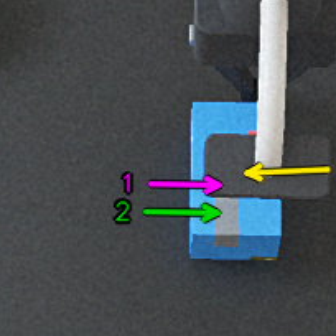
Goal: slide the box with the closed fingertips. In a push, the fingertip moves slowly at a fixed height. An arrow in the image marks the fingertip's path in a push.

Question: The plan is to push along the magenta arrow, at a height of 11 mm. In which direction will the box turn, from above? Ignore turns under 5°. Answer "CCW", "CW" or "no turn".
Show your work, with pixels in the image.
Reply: The push goes from [150, 183] to [219, 185].
In the image, it goes mostly right.
The center of mass is at [234, 180]. Projected to the push's height, it's at [233, 185].
The push's line passes through the center of mass.
Pushing right, through the center of mass, slides it with almost no turn.
Answer: no turn
